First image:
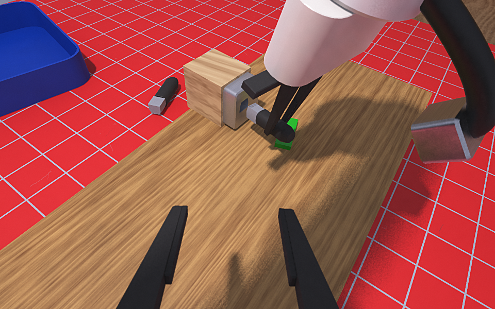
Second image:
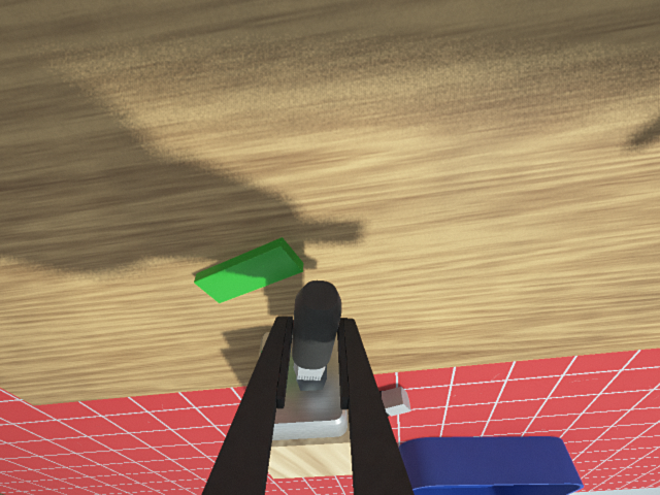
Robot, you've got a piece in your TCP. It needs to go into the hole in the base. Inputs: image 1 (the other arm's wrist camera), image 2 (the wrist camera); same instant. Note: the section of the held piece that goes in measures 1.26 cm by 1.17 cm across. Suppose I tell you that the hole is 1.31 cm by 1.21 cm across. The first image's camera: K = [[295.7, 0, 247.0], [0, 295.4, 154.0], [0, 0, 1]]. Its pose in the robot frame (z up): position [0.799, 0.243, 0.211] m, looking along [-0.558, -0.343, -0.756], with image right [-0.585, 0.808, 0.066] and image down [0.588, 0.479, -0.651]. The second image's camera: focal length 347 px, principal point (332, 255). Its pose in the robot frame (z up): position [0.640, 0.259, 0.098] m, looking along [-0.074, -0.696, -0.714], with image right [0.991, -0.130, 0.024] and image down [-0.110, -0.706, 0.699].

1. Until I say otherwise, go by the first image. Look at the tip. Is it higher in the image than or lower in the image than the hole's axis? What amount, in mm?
0.1 mm lower

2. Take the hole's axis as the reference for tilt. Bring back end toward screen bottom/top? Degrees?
Toward screen top, 5°

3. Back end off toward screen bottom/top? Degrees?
Toward screen bottom, 5°

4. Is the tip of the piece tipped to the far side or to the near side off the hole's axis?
far side

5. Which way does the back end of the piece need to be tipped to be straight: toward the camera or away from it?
The back end needs to be tipped away from the camera.

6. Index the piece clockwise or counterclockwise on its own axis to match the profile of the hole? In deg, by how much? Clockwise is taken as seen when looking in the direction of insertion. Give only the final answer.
2° counterclockwise

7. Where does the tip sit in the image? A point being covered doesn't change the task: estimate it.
(251, 109)

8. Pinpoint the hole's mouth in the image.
(244, 105)

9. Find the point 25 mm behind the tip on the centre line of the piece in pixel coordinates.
(269, 122)

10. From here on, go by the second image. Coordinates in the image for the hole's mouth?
(311, 376)

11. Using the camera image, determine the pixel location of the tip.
(309, 366)

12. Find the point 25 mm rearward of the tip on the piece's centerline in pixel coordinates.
(313, 337)

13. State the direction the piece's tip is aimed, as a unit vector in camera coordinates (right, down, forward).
[-0.11, 0.65, 0.75]

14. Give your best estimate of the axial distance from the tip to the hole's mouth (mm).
9.0

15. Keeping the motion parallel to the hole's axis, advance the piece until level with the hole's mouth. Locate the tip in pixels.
(312, 376)

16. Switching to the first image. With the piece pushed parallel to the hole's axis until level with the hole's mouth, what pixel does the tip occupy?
(244, 105)

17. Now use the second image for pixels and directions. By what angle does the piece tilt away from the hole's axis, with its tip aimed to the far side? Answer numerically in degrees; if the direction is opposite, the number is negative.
+8
